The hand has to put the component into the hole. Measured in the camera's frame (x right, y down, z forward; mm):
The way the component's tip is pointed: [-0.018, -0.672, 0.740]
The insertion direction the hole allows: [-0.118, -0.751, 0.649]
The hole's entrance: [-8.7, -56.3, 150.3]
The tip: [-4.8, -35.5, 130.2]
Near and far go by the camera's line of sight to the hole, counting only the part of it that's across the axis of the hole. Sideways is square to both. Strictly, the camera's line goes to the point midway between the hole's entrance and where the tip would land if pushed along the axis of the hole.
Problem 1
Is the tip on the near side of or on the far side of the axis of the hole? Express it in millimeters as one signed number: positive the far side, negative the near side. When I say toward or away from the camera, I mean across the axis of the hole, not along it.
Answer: -1.5
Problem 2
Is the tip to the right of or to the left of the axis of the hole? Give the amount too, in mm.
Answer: Right, 0.7 mm
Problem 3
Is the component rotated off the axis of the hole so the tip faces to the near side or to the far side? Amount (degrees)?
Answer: Far side, 8°
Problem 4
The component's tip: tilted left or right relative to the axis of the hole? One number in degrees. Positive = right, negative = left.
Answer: 5
